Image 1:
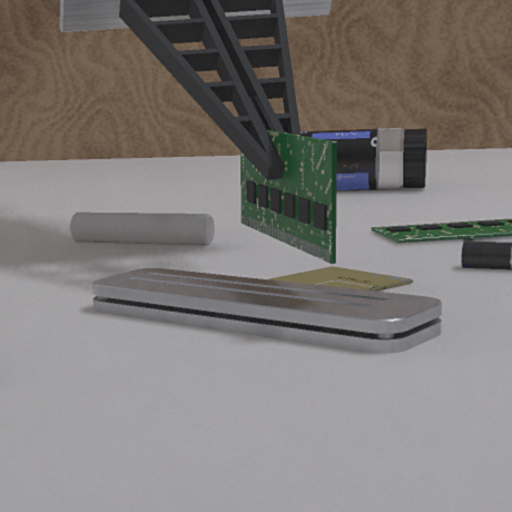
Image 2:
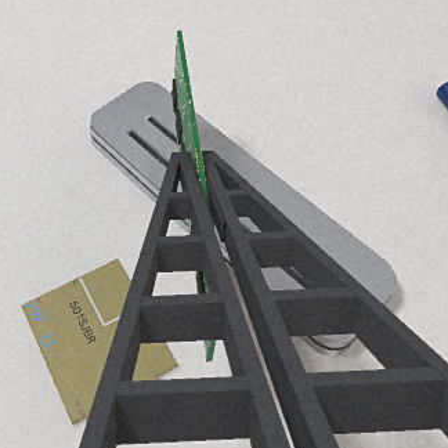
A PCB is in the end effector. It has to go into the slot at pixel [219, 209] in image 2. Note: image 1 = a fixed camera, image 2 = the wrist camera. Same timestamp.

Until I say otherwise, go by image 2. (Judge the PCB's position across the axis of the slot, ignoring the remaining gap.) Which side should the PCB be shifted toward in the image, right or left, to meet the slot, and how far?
Right, 9.8 mm
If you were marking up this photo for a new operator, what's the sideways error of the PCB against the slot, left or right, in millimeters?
Left, 9.8 mm
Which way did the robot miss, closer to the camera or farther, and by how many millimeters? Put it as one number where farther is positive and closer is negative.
-12.0 mm
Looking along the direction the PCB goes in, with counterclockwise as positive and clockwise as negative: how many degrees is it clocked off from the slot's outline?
-39°
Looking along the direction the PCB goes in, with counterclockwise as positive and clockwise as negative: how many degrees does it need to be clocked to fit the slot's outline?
39°
